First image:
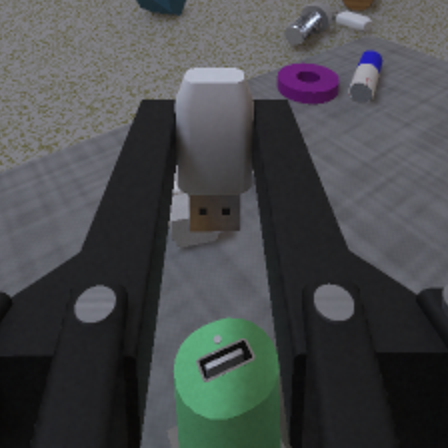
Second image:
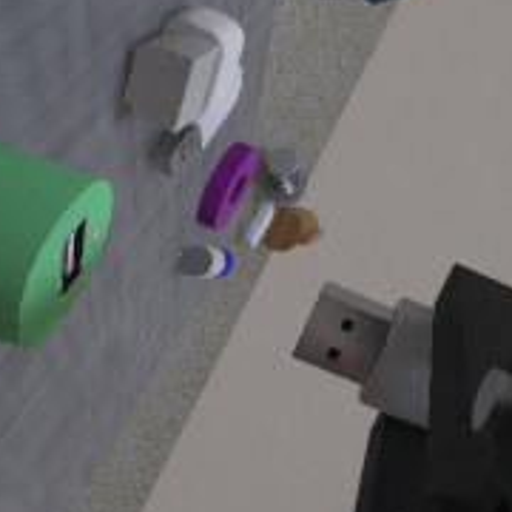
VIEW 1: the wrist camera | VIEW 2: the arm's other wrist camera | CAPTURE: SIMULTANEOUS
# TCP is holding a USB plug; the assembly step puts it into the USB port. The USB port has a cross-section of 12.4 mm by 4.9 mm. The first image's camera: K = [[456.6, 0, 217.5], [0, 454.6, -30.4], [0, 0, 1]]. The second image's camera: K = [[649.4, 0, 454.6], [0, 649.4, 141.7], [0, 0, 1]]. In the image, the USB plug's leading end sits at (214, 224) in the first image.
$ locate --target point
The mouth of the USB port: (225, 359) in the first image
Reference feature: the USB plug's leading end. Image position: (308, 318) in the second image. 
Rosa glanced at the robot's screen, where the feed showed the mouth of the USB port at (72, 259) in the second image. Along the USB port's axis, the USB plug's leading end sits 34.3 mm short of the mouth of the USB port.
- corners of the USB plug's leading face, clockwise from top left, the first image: (190, 217), (239, 217), (240, 232), (189, 232)
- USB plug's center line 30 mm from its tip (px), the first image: (214, 111)
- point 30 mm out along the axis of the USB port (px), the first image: (220, 250)
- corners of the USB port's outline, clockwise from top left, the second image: (85, 218), (79, 273), (60, 298), (64, 242)
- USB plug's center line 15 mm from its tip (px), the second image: (397, 354)
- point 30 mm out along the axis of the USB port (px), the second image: (275, 325)
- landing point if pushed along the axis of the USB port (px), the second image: (85, 243)
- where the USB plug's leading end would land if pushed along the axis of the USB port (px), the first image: (221, 346)
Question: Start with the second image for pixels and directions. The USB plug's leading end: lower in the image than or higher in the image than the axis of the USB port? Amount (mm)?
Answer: higher, 2.6 mm
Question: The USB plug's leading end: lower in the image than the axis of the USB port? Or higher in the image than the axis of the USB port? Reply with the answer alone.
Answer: higher
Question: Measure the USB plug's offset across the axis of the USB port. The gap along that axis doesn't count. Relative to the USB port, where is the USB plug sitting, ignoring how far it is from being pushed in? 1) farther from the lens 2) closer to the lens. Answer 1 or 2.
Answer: 1
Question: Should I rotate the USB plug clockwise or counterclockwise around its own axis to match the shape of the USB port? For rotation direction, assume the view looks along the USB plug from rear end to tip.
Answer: counterclockwise
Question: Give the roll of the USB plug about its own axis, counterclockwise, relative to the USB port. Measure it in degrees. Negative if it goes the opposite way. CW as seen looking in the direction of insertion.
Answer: -22.4
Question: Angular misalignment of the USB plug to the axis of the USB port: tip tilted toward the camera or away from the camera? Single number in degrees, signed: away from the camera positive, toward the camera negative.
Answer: 1.6
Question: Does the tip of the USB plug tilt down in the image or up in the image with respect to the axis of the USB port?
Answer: up
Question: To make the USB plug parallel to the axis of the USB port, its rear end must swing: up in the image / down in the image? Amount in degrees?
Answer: up, 3.9°
